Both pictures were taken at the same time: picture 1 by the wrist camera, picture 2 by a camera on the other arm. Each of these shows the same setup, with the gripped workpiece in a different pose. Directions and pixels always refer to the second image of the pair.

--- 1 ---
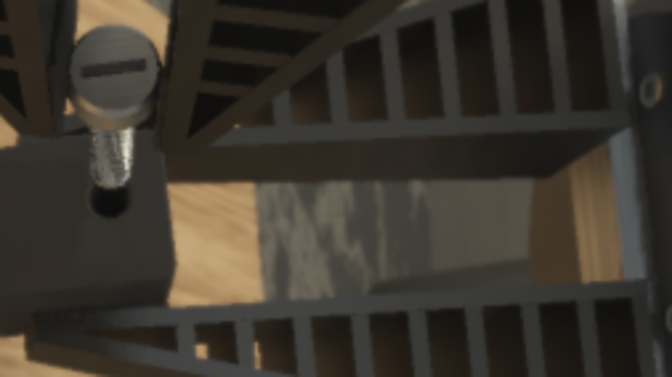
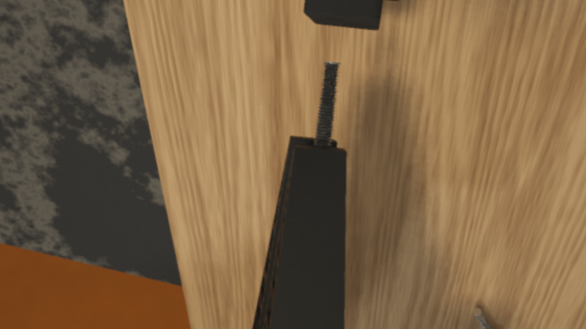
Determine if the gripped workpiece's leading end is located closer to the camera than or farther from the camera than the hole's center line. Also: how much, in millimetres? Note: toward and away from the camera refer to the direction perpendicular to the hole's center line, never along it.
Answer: 0.0 mm
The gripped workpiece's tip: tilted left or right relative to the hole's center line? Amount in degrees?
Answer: 0°
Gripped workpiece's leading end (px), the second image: (332, 62)

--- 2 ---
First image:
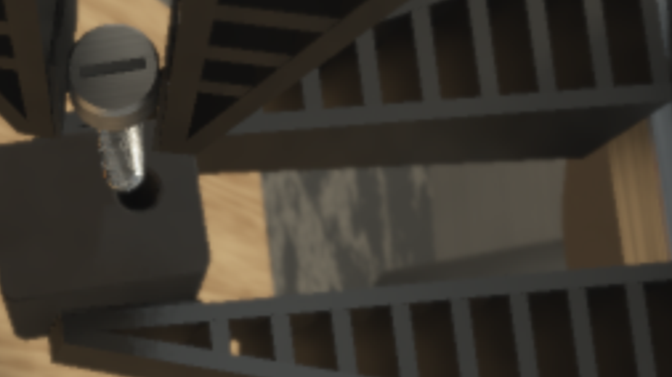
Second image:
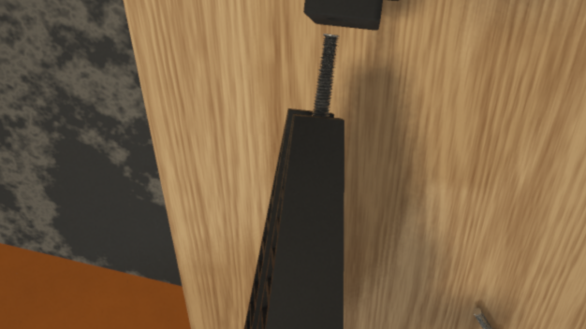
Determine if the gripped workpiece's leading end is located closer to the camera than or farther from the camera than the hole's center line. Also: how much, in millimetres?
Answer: 1.8 mm farther
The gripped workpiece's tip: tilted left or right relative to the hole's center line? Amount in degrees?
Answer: 1° right
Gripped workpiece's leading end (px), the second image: (331, 34)

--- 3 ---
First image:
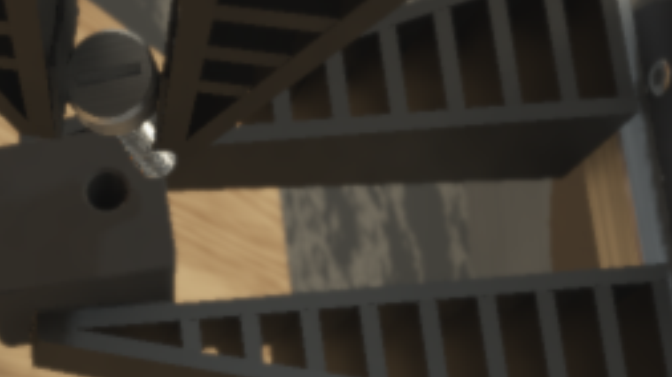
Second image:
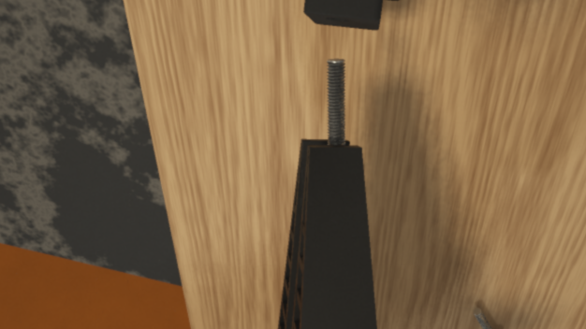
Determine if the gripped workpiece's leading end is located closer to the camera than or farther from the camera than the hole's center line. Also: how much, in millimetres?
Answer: 6.3 mm closer
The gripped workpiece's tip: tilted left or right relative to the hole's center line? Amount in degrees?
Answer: 7° left
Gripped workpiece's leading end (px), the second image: (336, 59)

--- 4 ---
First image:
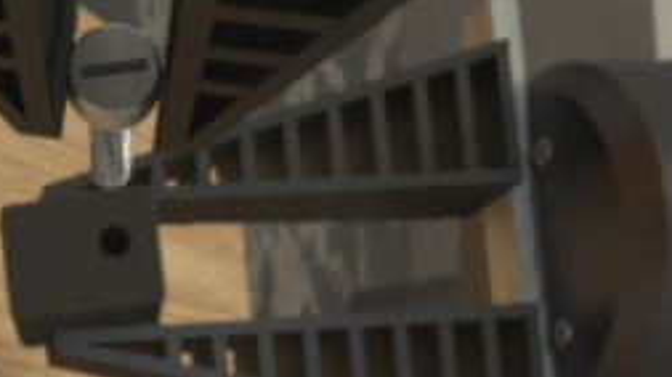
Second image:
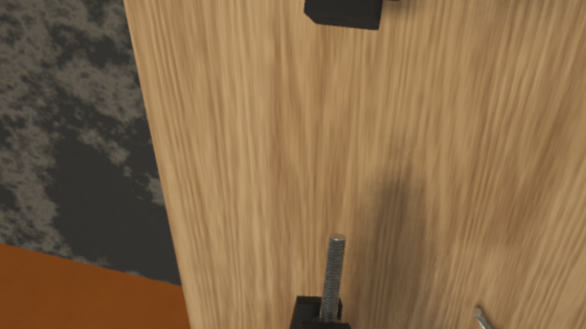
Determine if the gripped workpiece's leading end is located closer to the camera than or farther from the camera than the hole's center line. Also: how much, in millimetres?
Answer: 1.8 mm farther
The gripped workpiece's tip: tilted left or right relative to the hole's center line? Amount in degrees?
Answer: 0°
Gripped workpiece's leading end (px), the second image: (337, 236)

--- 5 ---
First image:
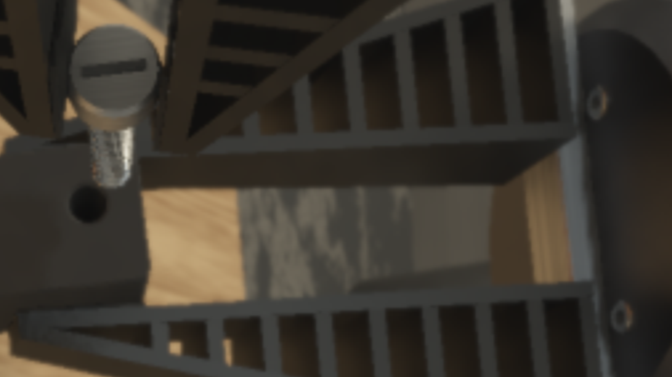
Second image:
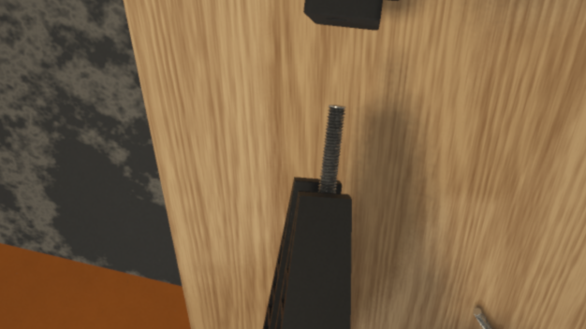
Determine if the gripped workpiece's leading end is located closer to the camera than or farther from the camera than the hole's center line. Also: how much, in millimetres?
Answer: 2.6 mm closer
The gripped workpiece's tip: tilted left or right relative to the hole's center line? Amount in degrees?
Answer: 0°
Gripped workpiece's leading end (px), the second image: (337, 105)
